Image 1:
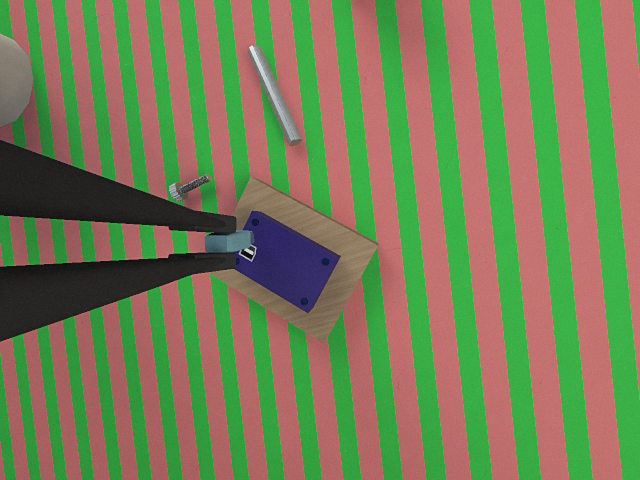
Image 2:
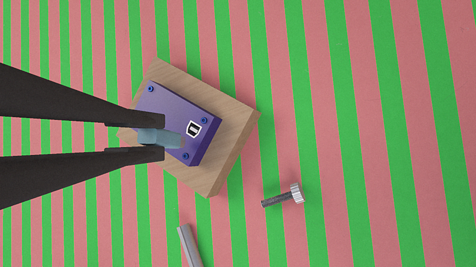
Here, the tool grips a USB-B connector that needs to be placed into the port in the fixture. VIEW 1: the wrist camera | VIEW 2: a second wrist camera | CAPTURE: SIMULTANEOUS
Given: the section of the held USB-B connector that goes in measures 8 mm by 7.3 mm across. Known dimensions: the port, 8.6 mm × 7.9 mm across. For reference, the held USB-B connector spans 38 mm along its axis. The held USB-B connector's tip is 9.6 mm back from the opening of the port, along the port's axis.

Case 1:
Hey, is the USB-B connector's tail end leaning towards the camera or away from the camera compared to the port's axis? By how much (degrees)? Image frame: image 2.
1° towards
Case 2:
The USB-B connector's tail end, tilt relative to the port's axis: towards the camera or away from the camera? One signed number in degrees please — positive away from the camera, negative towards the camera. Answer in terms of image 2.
-1
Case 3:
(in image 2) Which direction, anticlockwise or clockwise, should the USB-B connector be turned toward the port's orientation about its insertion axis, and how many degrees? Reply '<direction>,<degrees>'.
clockwise,28
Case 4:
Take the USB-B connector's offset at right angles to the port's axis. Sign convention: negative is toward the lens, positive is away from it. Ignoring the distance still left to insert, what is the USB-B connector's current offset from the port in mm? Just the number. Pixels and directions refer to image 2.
3.3
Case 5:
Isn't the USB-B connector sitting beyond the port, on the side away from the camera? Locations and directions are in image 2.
Yes
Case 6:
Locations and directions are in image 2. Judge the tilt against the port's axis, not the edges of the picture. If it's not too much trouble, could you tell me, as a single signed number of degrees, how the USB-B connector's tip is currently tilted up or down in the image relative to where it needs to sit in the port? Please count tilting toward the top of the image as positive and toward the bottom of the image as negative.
-3°
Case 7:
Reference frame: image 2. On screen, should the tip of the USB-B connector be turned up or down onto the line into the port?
up
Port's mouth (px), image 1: (248, 251)
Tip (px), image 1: (248, 237)
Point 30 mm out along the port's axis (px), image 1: (226, 255)
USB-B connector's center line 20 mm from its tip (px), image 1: (232, 240)
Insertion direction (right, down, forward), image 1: [0.21, -0.04, 0.98]
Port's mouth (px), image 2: (193, 129)
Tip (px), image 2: (180, 142)
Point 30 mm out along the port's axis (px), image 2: (169, 125)
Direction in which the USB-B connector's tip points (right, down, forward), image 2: [0.32, 0.13, 0.94]
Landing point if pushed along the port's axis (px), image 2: (187, 143)
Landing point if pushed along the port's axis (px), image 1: (254, 236)
